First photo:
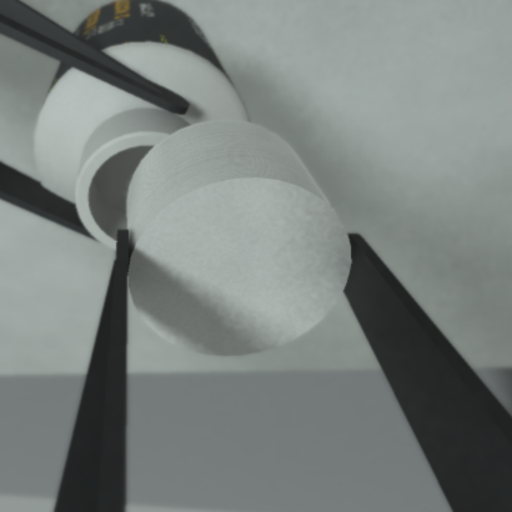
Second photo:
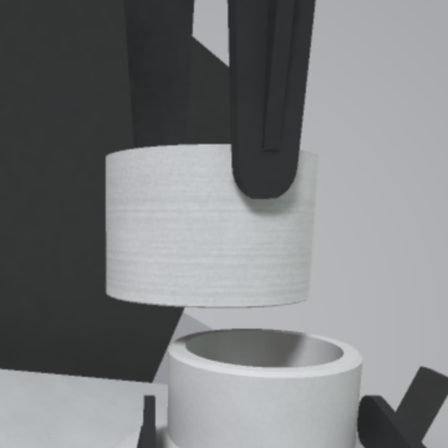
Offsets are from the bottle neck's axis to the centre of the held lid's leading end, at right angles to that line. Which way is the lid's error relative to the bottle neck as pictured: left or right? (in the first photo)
Right
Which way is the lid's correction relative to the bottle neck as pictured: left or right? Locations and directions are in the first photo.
Left
